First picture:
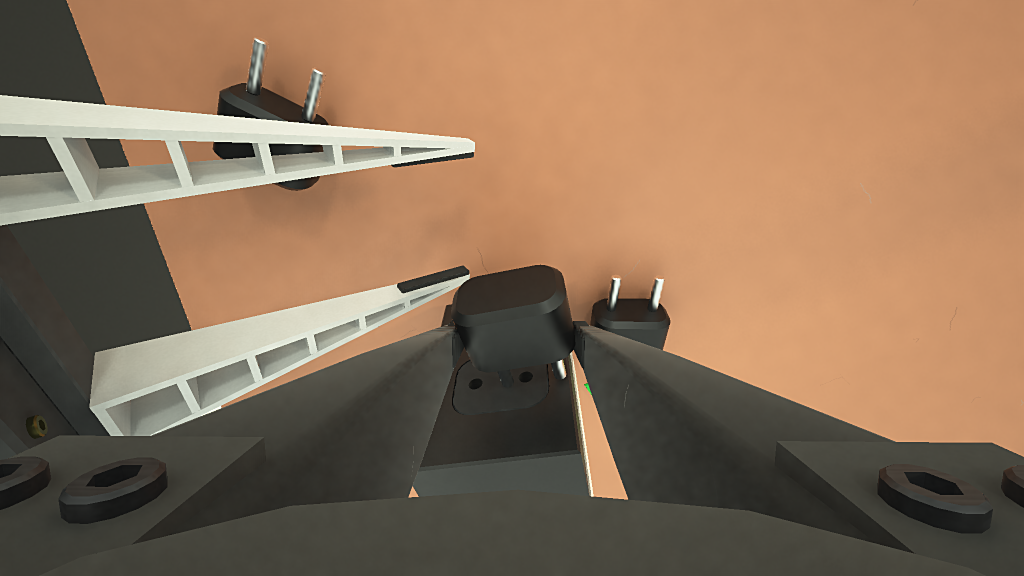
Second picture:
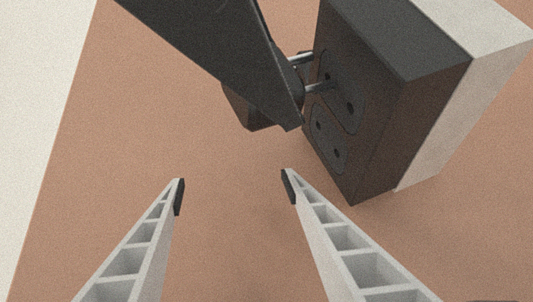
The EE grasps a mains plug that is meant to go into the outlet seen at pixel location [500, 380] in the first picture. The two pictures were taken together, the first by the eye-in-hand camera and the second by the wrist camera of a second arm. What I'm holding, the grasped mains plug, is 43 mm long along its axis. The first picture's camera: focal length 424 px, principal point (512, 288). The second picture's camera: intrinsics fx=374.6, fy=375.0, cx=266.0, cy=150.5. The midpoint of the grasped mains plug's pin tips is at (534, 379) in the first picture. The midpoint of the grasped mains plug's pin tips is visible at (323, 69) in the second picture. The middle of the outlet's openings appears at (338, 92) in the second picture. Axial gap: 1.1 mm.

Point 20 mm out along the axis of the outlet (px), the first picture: (487, 340)
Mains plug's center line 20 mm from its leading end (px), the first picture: (522, 341)
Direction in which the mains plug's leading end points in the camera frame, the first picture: [0.23, 0.75, 0.61]
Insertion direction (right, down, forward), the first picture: [0.21, 0.81, 0.55]
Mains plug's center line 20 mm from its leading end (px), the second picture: (283, 80)
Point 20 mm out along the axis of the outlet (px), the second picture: (297, 106)
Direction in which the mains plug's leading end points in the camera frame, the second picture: [0.90, -0.29, 0.33]
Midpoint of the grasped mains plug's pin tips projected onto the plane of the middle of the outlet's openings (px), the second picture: (325, 69)
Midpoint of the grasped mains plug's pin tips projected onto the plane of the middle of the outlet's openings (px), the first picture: (534, 381)
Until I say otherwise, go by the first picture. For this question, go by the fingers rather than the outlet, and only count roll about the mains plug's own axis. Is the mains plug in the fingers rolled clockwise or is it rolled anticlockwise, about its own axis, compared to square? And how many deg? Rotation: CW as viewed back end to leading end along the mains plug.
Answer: Anticlockwise, 1°
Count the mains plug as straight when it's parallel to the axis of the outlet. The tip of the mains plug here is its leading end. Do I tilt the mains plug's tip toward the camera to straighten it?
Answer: Yes.
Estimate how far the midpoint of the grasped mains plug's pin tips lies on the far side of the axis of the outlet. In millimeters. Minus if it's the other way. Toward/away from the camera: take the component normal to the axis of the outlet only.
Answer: -5.5
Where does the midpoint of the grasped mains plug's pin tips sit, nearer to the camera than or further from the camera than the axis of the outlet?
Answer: Nearer
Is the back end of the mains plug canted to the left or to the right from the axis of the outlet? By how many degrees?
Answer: Left, 2°
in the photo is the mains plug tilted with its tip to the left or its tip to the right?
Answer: right
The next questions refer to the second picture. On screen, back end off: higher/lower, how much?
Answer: Higher, 2°
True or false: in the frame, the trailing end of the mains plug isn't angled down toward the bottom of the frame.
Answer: True
